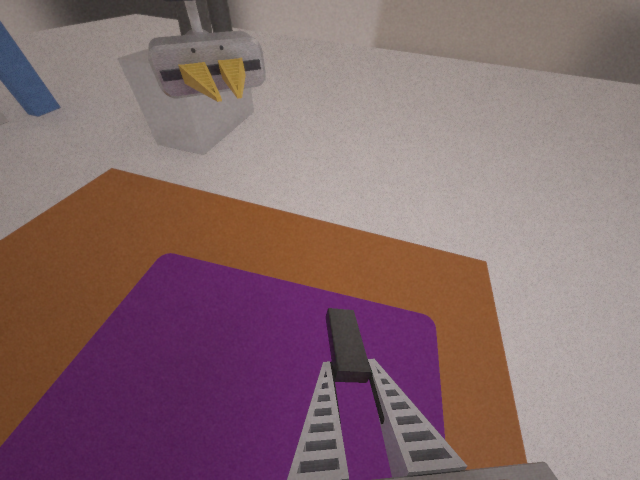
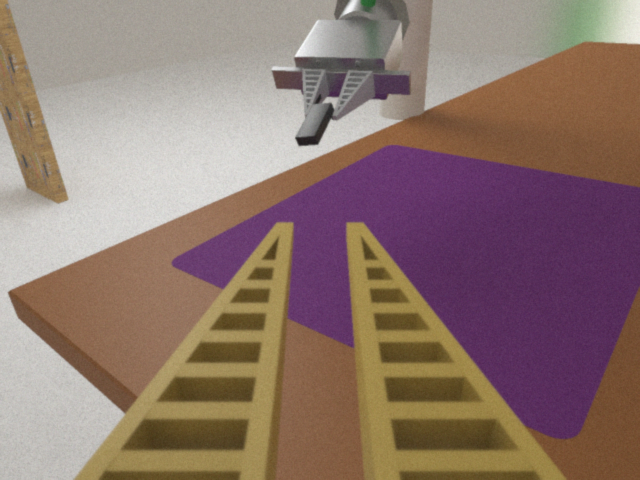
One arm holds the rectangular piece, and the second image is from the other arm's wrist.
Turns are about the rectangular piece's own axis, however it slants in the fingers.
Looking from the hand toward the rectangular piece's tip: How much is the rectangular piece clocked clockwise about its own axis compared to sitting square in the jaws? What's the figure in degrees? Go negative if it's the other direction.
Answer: 10
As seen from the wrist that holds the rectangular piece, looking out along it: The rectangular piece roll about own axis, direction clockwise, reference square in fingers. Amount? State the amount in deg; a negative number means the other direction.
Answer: 10
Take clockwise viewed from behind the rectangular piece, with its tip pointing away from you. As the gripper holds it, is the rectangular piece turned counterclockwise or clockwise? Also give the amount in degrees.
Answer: 10° clockwise
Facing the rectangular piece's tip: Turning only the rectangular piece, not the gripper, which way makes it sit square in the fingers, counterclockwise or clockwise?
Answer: Clockwise
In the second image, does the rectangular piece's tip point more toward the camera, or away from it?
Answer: Toward
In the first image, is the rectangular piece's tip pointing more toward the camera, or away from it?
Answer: Away
